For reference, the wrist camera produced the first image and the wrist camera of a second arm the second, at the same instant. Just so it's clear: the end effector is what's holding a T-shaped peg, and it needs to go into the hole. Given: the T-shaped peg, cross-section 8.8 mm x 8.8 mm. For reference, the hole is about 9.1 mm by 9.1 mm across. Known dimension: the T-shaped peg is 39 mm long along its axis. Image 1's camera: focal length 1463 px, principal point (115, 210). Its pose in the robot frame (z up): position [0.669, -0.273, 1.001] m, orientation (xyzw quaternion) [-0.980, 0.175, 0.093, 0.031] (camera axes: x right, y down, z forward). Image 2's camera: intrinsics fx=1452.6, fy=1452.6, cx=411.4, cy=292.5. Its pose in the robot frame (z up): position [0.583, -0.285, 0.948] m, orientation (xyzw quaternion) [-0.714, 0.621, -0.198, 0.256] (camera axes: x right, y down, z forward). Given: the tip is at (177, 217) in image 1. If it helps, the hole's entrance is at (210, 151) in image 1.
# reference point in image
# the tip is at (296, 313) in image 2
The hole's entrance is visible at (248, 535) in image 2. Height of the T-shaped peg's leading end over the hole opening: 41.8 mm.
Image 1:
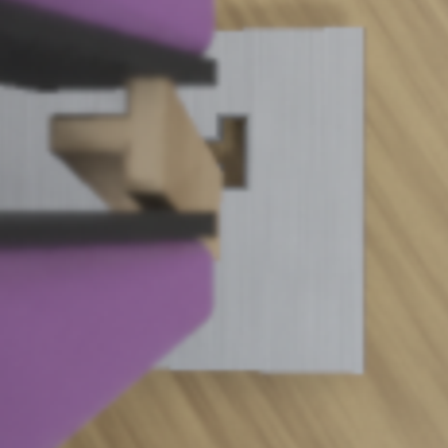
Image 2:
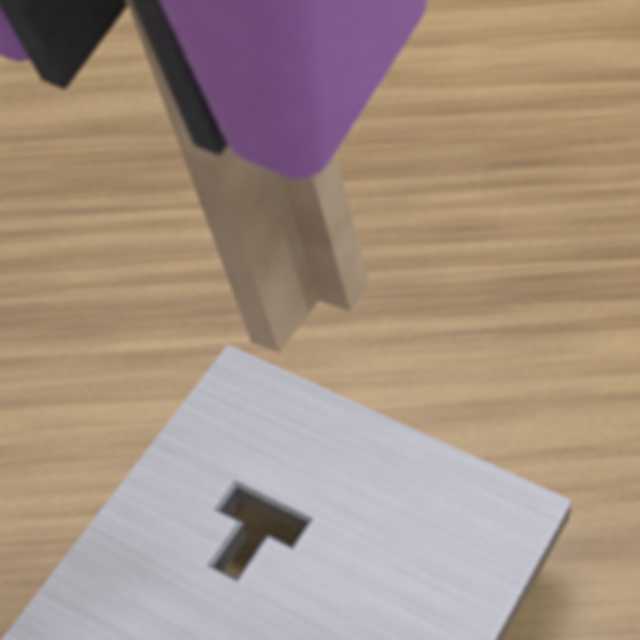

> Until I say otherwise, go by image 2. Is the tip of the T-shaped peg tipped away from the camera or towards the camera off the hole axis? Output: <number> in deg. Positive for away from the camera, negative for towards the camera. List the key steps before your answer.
Tip at (296, 313)
10 mm back along its center line: (268, 226)
If it were straight, that would be at (283, 232)
The difference has a component of 10.5 px away from the camera
At about 10.15 px/mm, that's 10.5 / 10.15 = 1.0 mm
Its tail end leans asin(1.0 / 10) = 6° that way, so its tip points towards the camera
Final answer: -6
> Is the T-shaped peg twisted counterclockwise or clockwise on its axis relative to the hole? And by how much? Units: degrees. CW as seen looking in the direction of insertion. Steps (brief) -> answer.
Across its tip, its midline runs from (271, 347) to (321, 280)
Matched to the hole, that would run from (271, 347) to (321, 280)
So it's rolled about 0°
Final answer: 0°
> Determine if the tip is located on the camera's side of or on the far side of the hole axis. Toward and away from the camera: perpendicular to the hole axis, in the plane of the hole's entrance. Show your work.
Tip at (296, 313), hole at (248, 535)
Gap along the axis ≈ 41.8 mm
Pushed straight in, it lands at (336, 558)
Its miss has a component of 41.4 px towards the camera
Scale that way ≈ 8.59 px/mm
Offset = 41.4 / 8.59 = 4.8 mm
Final answer: camera's side
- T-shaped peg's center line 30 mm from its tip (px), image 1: (126, 155)
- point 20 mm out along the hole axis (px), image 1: (188, 139)
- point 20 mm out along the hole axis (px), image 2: (221, 432)
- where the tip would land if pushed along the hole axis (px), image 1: (226, 225)
